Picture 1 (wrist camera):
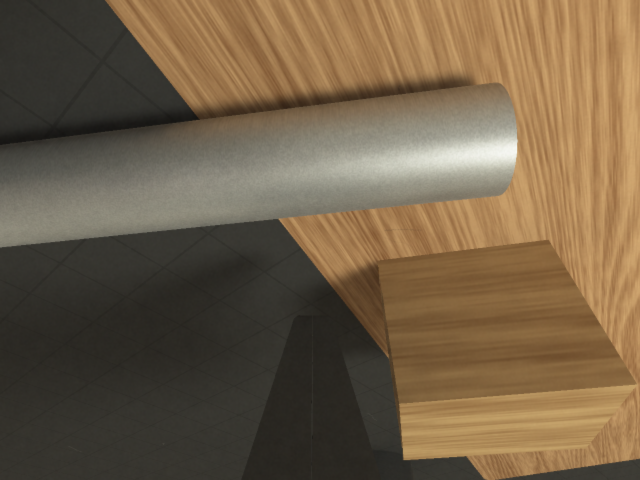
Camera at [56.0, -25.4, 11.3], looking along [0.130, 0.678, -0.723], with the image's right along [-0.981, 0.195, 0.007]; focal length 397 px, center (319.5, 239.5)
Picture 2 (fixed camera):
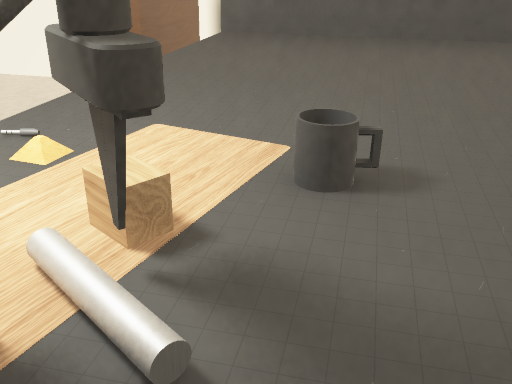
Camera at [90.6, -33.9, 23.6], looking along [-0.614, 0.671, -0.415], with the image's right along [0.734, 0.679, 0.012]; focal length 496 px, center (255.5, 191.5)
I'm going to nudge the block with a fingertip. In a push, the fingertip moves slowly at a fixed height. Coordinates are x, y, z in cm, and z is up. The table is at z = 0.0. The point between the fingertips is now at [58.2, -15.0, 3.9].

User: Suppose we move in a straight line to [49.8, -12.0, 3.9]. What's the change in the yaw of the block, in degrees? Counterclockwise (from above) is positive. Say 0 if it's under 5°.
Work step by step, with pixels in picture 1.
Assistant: The push goes from [312, 319] to [571, 340].
In picture 1, it goes mostly right.
The center of mass is at [476, 349]. Projected to the push's height, it's at [483, 370].
The push's line passes above the center of mass.
Pushing right, above the center of mass, turns it clockwise.
Answer: -15

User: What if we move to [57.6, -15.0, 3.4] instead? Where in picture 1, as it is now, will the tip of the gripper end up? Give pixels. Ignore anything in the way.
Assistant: [332, 304]

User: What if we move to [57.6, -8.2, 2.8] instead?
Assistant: [357, 383]

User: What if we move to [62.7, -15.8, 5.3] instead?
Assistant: [158, 362]

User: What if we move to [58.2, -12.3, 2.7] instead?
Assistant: [327, 334]
